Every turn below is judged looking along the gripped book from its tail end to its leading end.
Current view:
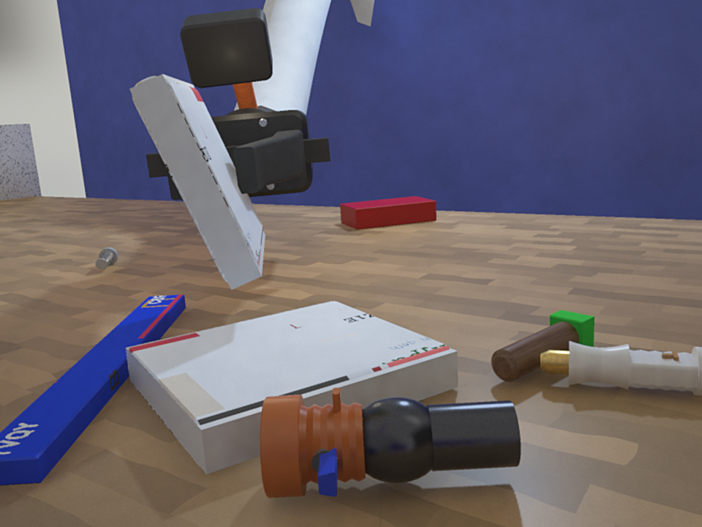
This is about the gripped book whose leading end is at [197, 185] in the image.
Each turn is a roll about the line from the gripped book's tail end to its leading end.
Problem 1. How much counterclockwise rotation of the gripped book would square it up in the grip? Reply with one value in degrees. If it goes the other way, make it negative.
+19
